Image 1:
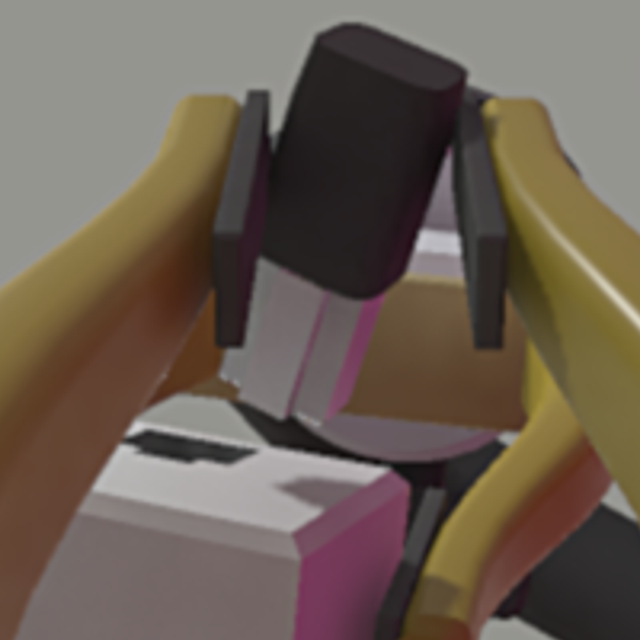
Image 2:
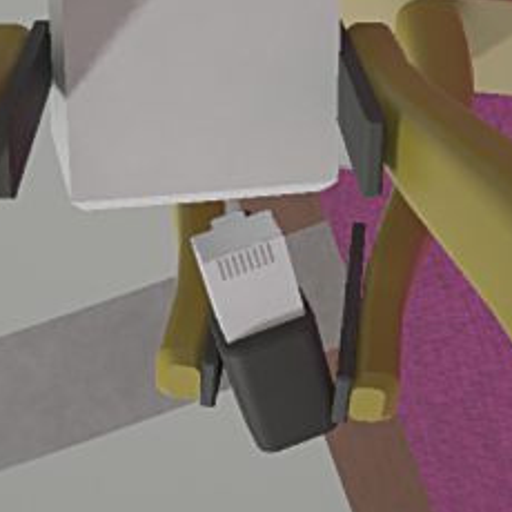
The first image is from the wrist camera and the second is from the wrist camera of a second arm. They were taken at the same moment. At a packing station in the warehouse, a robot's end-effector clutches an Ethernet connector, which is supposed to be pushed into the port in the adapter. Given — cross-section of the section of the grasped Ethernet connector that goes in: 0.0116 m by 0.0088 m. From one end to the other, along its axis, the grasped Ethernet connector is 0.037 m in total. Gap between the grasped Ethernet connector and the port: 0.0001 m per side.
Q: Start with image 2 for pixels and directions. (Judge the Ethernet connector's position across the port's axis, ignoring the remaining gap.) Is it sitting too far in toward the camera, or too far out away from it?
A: Too far out away from it
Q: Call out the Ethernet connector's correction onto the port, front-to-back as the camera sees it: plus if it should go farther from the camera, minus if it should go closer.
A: -1.3 mm
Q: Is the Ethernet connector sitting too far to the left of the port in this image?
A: No
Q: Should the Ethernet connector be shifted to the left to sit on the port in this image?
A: Yes
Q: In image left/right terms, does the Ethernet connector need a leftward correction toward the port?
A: Yes
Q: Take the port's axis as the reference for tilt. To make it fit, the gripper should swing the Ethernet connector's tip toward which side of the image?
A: Right
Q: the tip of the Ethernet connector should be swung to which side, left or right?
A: right
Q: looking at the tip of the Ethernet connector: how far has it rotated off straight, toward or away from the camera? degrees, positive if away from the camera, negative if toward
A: -15°
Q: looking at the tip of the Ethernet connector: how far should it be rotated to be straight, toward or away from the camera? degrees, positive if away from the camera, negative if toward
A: +15°
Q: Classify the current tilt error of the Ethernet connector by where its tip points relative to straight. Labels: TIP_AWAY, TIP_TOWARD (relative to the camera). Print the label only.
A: TIP_TOWARD
